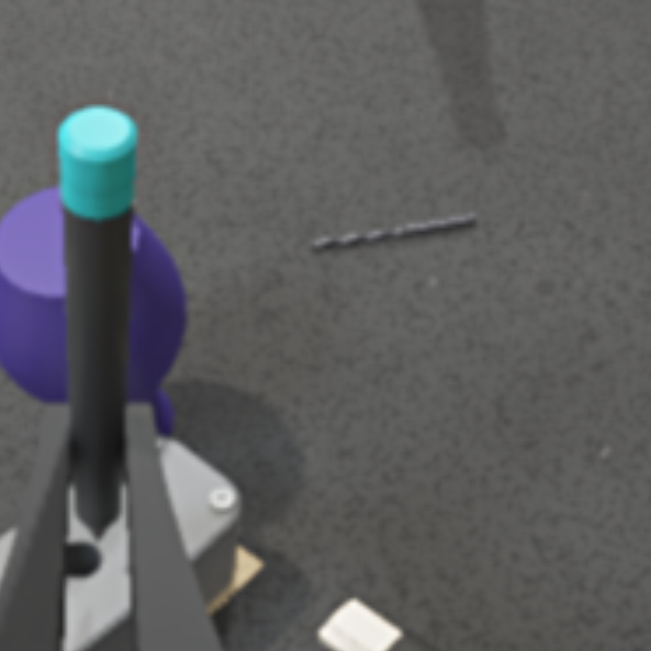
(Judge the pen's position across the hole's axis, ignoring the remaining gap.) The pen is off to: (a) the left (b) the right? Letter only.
b
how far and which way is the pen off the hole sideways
5 mm right
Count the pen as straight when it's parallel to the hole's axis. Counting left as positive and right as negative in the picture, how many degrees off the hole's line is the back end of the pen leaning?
-5°
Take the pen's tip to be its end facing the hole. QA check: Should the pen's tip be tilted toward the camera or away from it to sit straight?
The tip should be tilted 2° toward the camera.
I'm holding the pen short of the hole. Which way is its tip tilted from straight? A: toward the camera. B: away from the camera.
B
